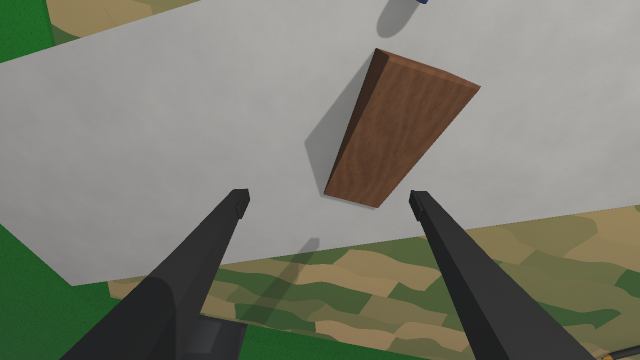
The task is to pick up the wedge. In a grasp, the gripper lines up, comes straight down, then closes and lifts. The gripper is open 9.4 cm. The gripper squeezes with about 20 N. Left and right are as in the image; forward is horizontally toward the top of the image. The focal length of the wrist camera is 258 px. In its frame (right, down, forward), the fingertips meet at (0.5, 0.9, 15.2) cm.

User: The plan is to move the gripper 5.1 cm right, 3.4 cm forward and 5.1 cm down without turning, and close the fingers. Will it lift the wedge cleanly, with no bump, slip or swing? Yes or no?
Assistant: Yes

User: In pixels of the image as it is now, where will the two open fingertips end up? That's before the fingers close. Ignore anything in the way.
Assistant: (335, 112) and (474, 112)

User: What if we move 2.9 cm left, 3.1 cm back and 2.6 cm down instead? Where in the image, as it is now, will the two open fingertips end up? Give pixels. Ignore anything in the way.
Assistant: (226, 206) and (353, 208)

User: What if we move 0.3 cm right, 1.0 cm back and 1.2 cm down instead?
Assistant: (260, 196) and (406, 197)

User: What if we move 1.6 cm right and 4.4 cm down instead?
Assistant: (286, 160) and (416, 161)

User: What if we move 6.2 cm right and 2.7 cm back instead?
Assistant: (350, 229) and (500, 232)

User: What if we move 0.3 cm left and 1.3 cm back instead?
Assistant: (247, 211) and (400, 213)

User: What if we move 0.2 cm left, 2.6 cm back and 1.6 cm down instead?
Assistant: (257, 211) and (393, 213)

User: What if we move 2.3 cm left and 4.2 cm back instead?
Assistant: (224, 244) and (362, 246)
